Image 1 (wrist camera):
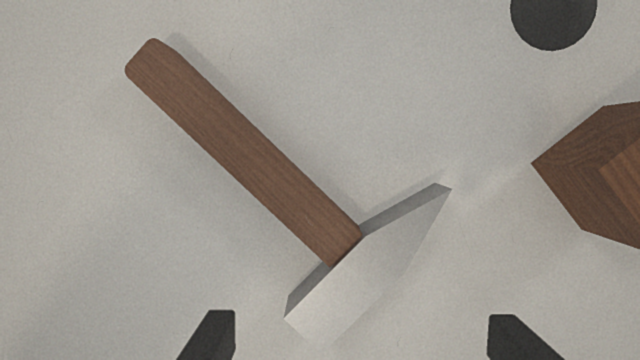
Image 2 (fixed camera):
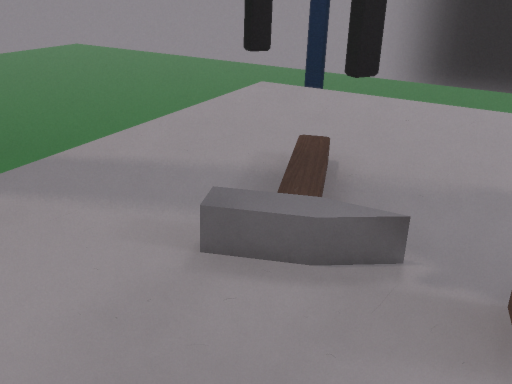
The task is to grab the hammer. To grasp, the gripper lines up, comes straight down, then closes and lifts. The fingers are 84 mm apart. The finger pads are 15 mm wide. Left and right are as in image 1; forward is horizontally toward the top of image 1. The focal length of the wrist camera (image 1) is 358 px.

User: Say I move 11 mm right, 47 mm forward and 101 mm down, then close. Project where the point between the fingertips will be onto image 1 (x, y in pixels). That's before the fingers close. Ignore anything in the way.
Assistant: (361, 169)

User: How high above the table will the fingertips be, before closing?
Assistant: 9 mm

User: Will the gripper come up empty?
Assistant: Yes.
